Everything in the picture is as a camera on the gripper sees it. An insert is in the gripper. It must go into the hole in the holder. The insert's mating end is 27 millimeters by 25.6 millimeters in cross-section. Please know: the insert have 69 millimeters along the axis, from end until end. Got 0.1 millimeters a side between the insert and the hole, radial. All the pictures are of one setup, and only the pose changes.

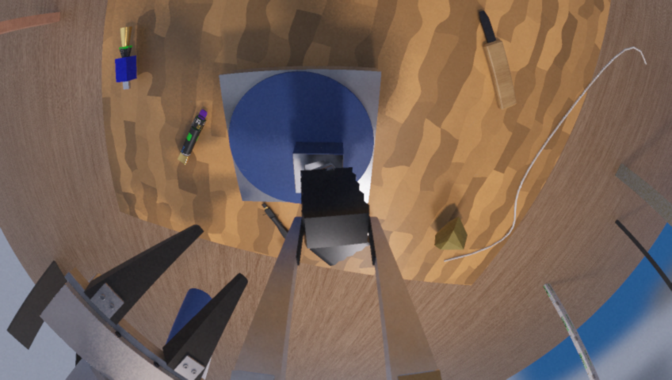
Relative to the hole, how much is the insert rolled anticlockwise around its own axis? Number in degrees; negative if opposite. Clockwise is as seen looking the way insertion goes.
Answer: 1
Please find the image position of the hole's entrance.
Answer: x=318, y=174
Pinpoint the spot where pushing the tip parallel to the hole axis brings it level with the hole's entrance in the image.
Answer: x=325, y=174
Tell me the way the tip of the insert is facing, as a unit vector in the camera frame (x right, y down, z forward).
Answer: [-0.13, -0.50, 0.86]
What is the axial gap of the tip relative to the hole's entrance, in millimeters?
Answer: 4.2

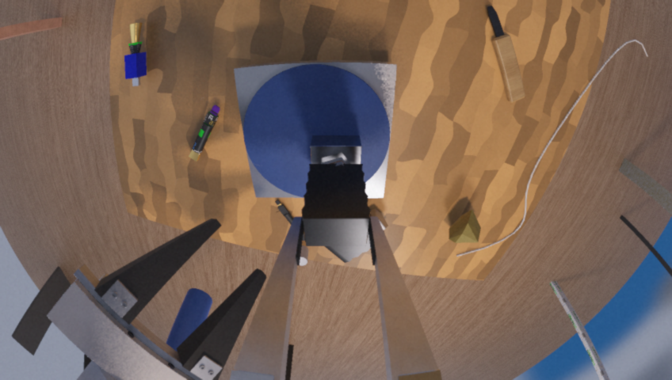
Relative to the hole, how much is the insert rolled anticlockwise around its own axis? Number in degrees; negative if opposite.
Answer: 0
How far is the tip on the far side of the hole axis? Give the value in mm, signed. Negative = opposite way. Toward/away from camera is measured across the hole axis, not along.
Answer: 0.0
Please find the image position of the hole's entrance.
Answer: x=335, y=167
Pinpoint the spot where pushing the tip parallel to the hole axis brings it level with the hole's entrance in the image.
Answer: x=335, y=167
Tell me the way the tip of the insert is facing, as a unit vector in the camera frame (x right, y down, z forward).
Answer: [0.00, -0.58, 0.81]
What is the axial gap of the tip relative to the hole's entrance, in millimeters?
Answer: 6.0

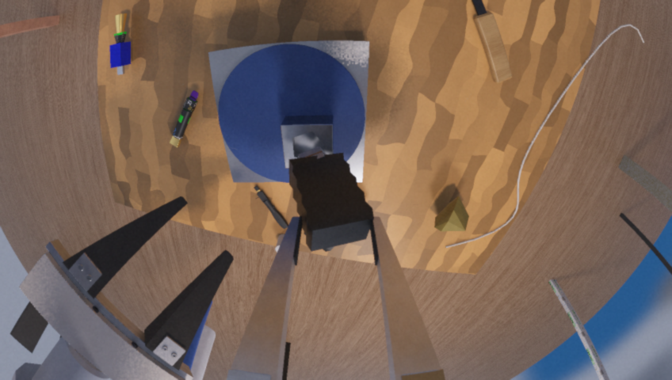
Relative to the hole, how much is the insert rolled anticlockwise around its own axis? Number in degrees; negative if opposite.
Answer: -5
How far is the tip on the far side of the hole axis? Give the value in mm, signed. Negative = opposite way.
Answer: 3.8
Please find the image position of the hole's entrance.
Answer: x=307, y=147
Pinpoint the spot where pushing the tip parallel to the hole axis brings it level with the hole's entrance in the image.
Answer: x=313, y=152
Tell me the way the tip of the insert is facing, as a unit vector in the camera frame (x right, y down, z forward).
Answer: [-0.31, -0.71, 0.63]
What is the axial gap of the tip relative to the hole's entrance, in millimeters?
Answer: 12.6

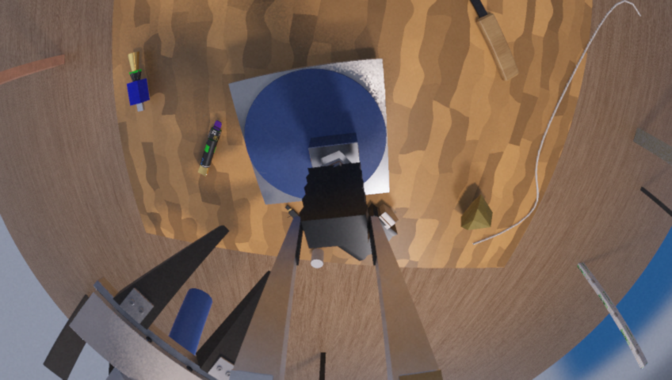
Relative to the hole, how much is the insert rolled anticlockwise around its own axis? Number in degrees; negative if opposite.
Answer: 0
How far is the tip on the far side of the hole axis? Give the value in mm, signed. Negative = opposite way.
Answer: 0.0
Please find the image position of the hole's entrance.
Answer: x=336, y=165
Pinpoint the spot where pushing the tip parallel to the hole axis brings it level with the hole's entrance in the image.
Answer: x=336, y=165
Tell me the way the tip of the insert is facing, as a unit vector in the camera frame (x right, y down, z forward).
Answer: [0.00, -0.56, 0.83]
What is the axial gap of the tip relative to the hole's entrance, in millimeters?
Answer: 11.2

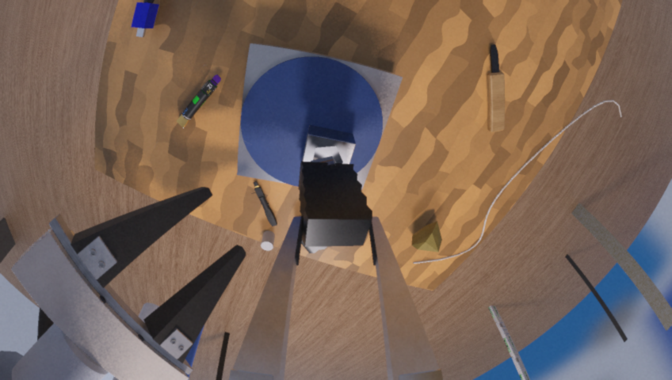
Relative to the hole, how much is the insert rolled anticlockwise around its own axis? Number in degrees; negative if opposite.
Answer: 5
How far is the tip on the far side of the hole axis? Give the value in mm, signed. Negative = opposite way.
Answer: -0.9
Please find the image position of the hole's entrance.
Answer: x=327, y=159
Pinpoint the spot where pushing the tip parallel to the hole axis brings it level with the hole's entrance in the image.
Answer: x=323, y=158
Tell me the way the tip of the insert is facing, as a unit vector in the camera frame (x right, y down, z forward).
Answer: [-0.15, -0.60, 0.79]
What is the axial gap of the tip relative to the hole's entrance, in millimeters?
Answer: 18.3

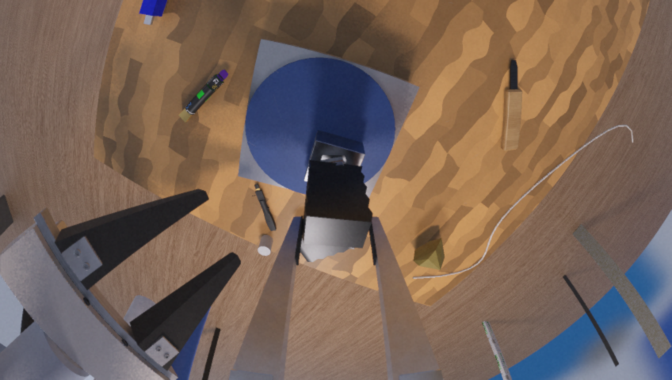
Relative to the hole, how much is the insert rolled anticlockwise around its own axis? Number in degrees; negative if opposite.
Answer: 9
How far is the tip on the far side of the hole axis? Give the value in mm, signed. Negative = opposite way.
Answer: 0.0
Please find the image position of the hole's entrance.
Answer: x=333, y=167
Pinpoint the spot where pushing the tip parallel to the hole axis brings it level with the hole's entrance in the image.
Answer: x=333, y=167
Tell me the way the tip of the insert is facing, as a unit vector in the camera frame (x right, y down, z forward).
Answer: [-0.03, -0.60, 0.80]
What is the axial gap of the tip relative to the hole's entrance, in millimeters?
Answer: 3.6

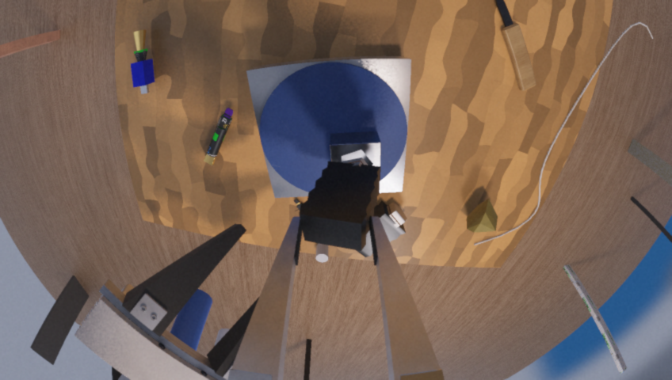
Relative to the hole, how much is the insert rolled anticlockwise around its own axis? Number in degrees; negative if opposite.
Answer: 0
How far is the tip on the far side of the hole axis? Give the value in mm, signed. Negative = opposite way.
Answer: 0.0
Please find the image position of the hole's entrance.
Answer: x=356, y=164
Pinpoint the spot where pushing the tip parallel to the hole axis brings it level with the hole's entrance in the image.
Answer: x=356, y=164
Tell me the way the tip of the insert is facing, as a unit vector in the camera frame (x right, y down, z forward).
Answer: [0.28, -0.58, 0.76]
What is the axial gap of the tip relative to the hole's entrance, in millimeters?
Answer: 9.5

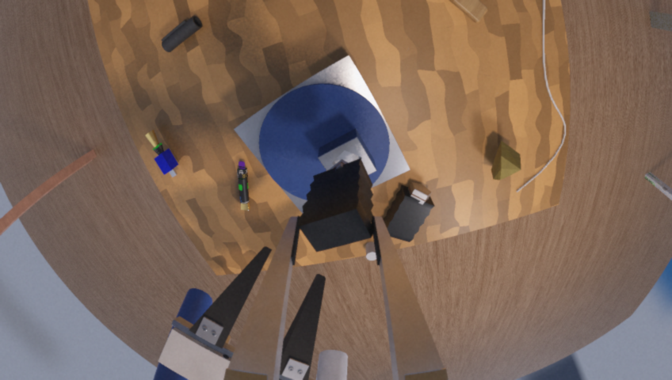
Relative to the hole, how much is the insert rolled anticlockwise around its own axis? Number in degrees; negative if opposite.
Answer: -5
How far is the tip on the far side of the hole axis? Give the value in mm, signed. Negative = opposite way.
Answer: -6.1
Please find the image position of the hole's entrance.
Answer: x=347, y=164
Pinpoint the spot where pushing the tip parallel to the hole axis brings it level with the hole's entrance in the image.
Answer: x=343, y=158
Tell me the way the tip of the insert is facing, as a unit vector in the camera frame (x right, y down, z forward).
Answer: [0.10, -0.54, 0.84]
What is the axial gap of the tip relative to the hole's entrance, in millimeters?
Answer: 27.4
